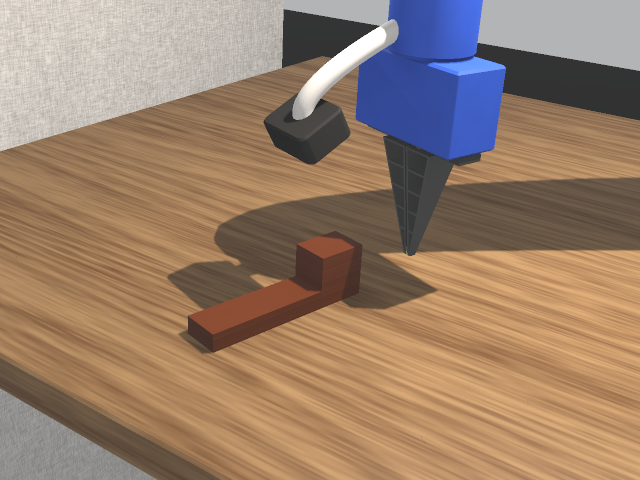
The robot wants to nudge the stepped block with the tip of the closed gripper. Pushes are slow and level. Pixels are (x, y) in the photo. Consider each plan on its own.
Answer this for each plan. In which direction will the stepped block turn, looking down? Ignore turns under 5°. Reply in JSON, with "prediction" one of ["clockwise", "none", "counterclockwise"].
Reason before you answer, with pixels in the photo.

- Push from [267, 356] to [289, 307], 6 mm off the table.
Center of mass: [296, 288]
Looking along the push, its line passes 1 mm left of the center of mass.
The fingertip meets that side 53° from head-on, so it slides along it, and the force ends up left of the center of mass.
That turns it clockwise.
Answer: {"prediction": "clockwise"}

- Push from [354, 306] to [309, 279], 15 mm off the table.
Center of mass: [296, 288]
Looking along the push, its line passes 15 mm right of the center of mass.
Pushing on the right turns it counterclockwise.
Answer: {"prediction": "counterclockwise"}
